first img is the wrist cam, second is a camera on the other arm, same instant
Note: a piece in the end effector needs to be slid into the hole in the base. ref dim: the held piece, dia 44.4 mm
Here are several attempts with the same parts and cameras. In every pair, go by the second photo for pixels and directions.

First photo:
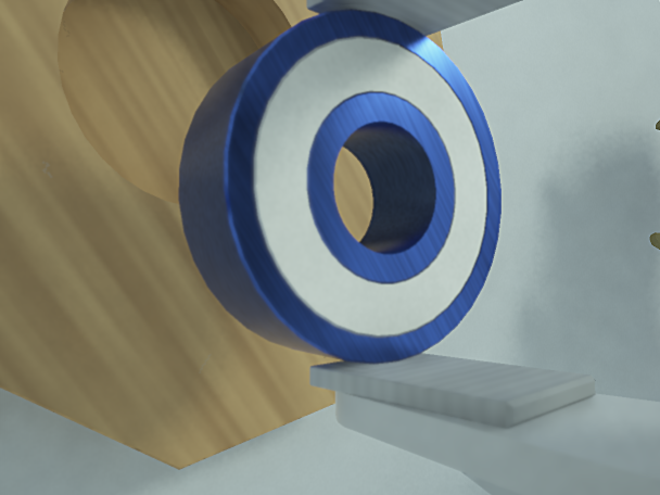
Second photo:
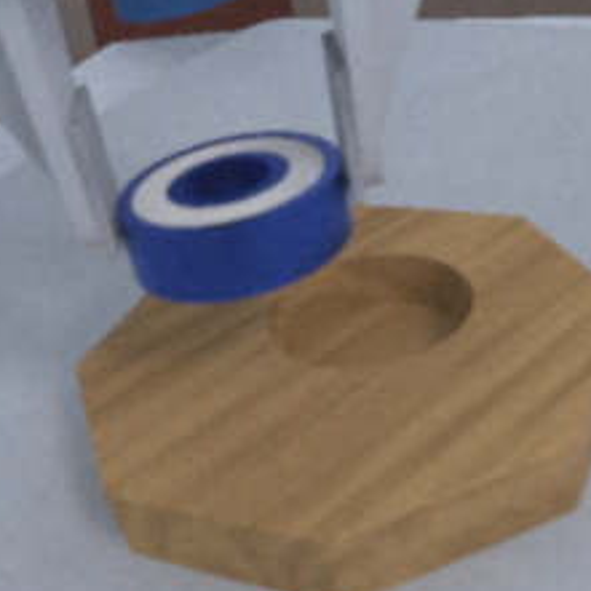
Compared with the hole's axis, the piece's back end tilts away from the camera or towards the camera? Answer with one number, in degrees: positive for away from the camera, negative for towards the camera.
0.0

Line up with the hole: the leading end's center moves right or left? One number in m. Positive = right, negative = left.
0.023

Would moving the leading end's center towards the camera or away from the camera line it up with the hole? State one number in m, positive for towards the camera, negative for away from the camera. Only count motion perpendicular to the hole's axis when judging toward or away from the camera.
-0.009
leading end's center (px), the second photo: [242, 241]
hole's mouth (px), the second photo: [370, 306]
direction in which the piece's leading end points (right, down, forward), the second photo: [0.08, 0.81, 0.59]

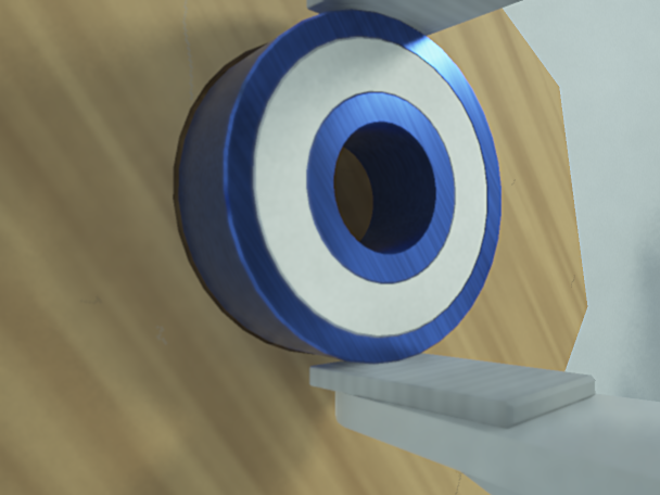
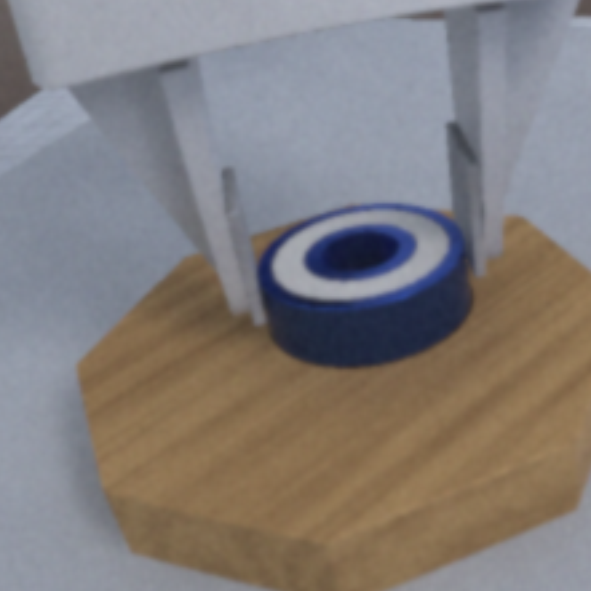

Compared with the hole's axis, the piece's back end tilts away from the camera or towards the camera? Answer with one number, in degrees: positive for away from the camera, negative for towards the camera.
0.1

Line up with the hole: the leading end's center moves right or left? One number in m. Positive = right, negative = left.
0.000

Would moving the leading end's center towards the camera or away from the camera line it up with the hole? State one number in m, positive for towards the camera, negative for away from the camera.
0.000
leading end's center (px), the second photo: [369, 306]
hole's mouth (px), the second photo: [370, 306]
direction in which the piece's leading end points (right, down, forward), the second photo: [0.08, 0.81, 0.58]

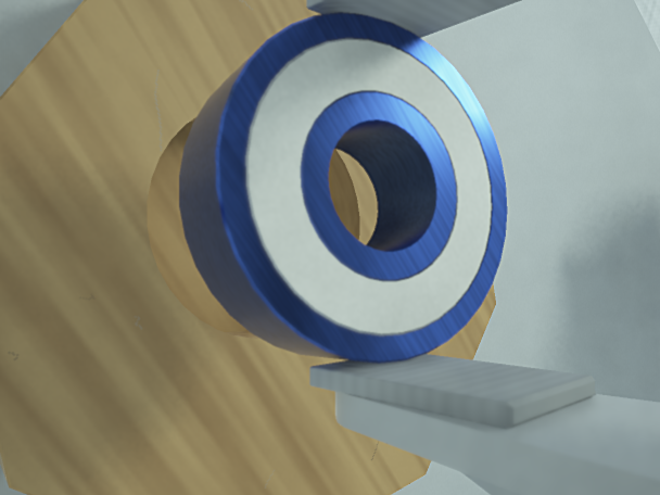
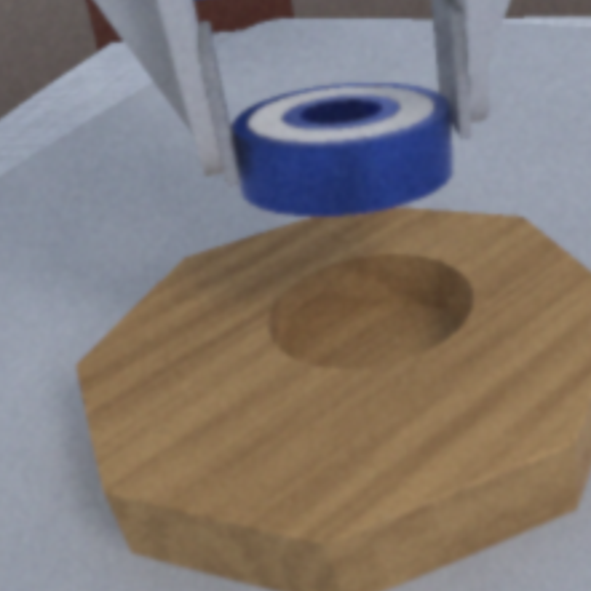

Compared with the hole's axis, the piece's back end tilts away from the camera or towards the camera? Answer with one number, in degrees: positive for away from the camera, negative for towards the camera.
3.8

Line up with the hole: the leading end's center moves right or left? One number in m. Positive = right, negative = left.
0.000

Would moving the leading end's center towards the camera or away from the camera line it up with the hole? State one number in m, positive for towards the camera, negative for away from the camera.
0.005
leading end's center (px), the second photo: [346, 174]
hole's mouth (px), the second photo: [370, 306]
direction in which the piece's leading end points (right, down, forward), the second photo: [0.02, 0.85, 0.52]
